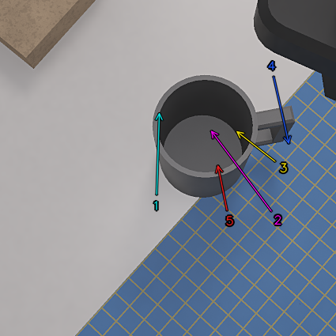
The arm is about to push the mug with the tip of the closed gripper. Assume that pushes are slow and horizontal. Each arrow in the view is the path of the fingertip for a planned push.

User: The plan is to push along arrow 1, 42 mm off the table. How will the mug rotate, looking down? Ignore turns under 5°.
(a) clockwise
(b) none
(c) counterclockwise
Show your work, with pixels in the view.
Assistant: The push goes from (156, 194) to (159, 113).
In the view, it goes mostly up.
The center of mass is at (211, 141).
The push's line passes left of the center of mass.
Pushing up, left of the center of mass, turns it clockwise.
Answer: a
